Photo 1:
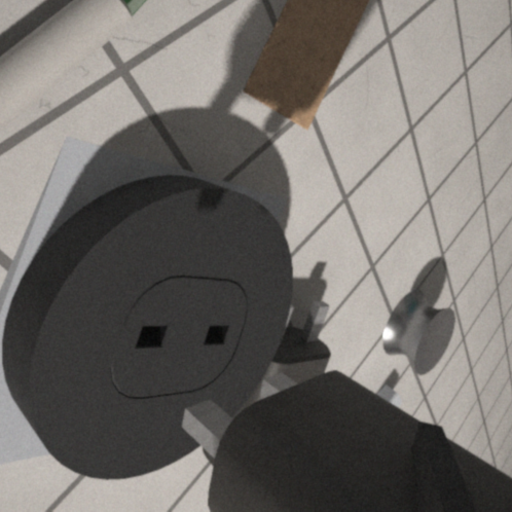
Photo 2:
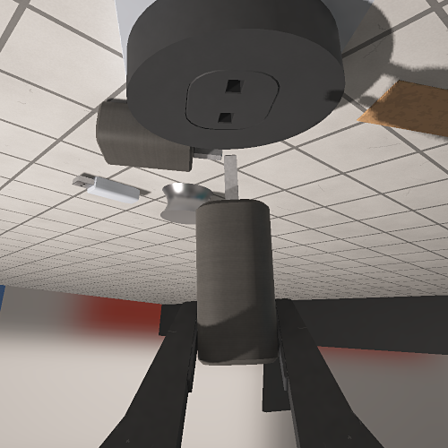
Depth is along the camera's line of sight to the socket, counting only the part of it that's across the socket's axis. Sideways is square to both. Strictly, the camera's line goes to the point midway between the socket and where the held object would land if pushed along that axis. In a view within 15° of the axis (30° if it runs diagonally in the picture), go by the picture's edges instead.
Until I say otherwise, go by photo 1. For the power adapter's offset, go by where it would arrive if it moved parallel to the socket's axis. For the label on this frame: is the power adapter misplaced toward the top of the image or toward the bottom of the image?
Bottom
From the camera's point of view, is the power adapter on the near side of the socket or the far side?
The near side.
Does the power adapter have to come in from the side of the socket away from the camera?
No
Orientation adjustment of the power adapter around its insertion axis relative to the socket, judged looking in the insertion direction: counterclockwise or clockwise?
clockwise
